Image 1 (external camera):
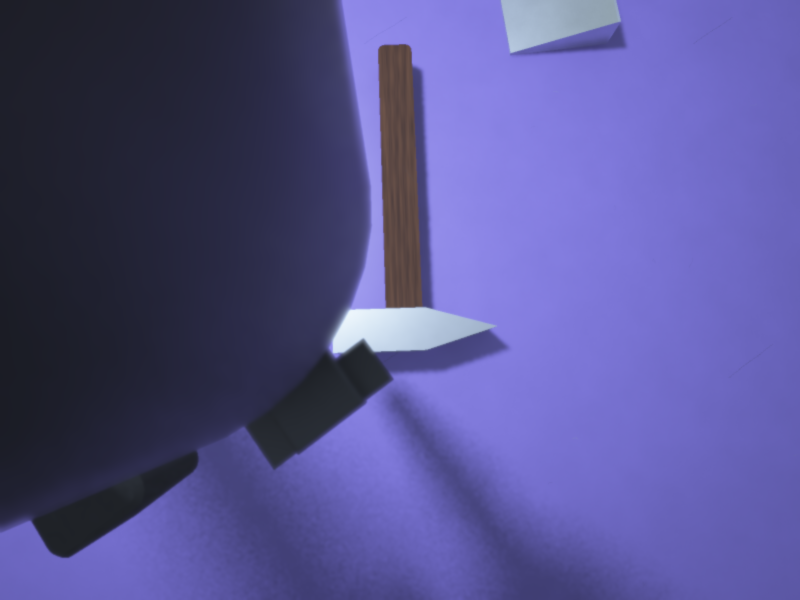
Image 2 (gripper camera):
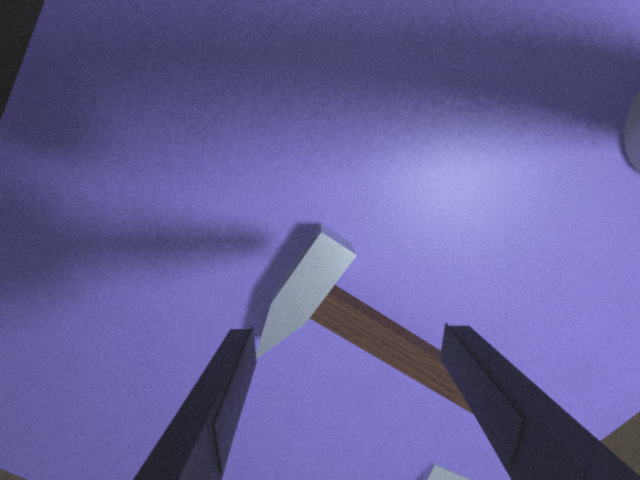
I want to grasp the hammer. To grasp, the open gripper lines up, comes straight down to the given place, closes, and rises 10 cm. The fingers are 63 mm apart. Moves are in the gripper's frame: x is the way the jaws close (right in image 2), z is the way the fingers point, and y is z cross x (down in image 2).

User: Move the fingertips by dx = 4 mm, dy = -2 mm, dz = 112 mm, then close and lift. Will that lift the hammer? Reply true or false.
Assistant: false

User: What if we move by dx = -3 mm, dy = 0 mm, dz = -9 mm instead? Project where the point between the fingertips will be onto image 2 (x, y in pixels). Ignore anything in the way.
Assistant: (343, 362)
